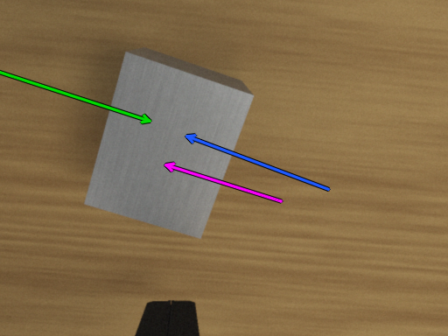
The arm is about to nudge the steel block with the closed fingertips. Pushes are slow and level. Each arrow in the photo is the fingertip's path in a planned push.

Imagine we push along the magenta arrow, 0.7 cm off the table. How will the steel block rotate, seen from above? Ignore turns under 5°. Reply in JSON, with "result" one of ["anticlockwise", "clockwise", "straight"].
{"result": "clockwise"}
